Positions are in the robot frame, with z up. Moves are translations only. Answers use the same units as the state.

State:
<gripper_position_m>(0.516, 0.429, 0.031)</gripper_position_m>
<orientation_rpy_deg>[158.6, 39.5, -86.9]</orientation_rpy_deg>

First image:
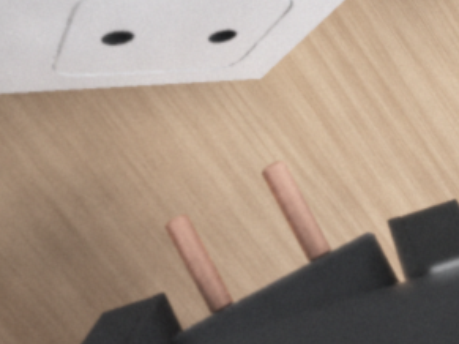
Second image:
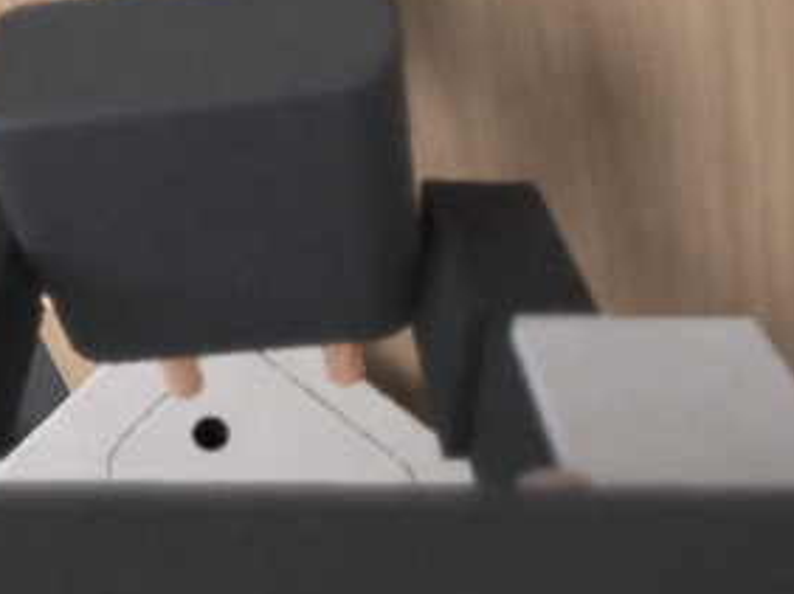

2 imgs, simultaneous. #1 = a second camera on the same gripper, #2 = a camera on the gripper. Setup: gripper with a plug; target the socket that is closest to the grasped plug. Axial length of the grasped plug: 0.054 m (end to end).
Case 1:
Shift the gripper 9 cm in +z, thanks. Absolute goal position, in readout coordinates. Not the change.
(0.516, 0.429, 0.121)
